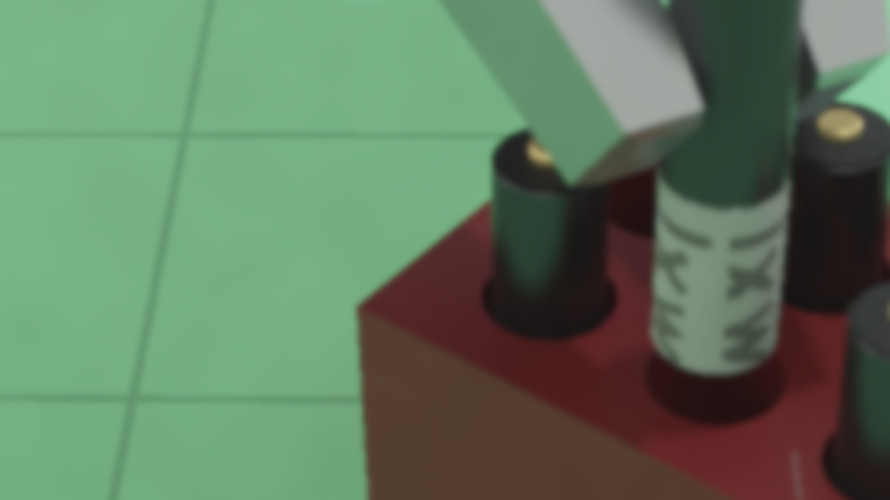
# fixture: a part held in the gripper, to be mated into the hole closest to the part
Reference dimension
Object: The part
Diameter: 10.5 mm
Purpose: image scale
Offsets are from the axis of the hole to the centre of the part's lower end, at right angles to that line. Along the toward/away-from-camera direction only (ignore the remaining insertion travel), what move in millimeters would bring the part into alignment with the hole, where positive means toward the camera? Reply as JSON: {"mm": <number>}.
{"mm": -1.6}
